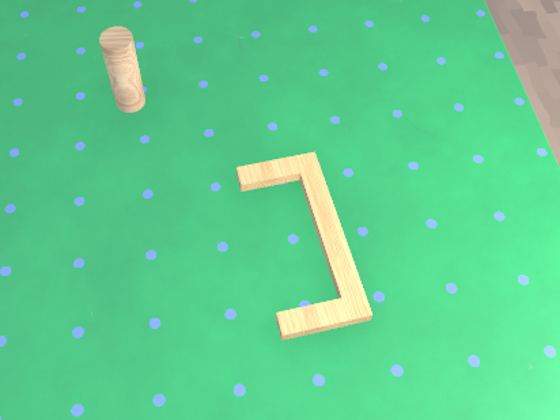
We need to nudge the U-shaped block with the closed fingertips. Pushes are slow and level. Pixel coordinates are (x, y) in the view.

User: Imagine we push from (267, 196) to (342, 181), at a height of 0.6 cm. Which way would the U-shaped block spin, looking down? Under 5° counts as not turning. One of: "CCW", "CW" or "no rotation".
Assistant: CW

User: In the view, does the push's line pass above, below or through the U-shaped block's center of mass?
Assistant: Above it

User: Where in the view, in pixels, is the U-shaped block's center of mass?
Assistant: (313, 236)

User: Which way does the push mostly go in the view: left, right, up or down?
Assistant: right
